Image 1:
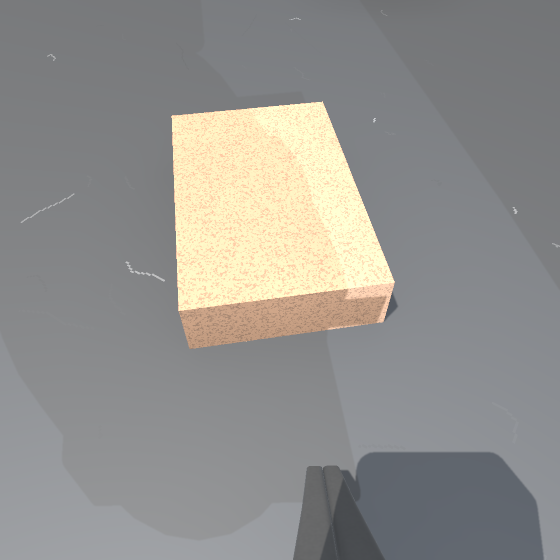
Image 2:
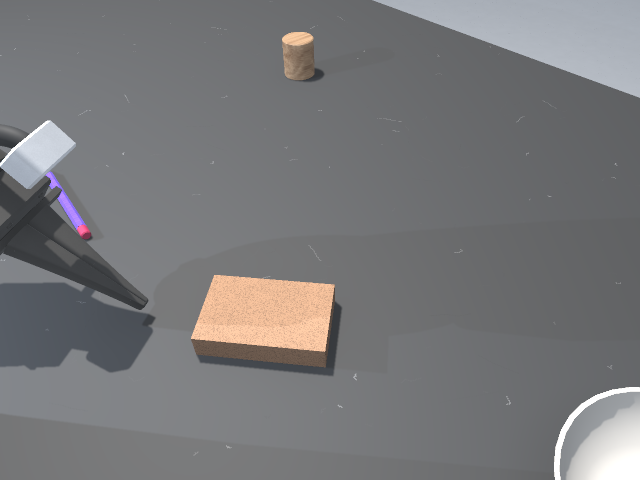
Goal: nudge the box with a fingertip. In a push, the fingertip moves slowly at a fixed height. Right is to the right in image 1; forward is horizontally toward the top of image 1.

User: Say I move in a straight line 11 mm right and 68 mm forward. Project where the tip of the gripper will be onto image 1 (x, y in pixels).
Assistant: [343, 267]

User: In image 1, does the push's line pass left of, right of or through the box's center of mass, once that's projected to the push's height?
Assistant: Right of it

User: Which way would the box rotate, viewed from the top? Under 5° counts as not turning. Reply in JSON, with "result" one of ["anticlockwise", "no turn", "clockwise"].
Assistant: {"result": "anticlockwise"}

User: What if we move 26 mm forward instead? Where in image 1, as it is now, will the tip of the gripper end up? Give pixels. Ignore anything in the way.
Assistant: [317, 382]

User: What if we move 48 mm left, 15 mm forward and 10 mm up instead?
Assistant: [123, 404]

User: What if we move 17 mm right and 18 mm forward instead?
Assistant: [385, 412]

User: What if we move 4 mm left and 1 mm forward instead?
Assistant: [305, 478]
